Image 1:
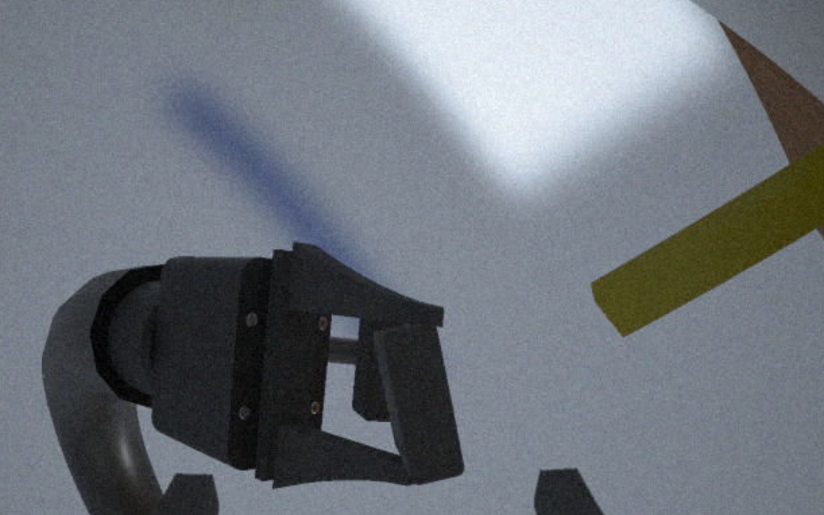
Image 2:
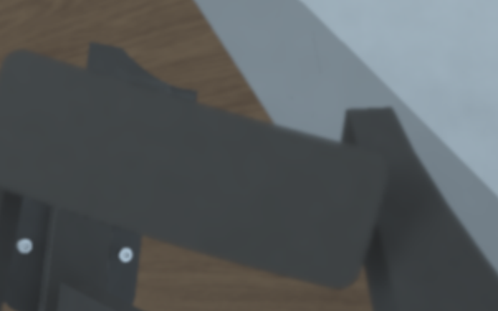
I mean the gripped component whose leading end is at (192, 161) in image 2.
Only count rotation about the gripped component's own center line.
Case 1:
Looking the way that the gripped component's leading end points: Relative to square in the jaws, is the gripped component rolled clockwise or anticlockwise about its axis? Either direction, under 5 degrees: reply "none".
Clockwise
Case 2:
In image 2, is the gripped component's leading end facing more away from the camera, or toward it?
Away
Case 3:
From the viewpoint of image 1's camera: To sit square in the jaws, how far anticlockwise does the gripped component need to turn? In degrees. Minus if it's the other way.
-17
